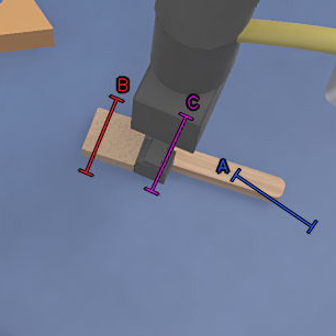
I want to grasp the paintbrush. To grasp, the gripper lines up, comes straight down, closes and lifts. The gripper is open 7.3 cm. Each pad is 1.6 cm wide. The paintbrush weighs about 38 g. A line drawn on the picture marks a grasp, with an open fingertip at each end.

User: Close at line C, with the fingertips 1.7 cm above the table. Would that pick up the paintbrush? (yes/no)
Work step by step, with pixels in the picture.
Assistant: Open fingertips: (151, 191) and (186, 116)
Way in: clear.
Between the pads: nothing. They close 0.4 cm short of it.
Answer: no
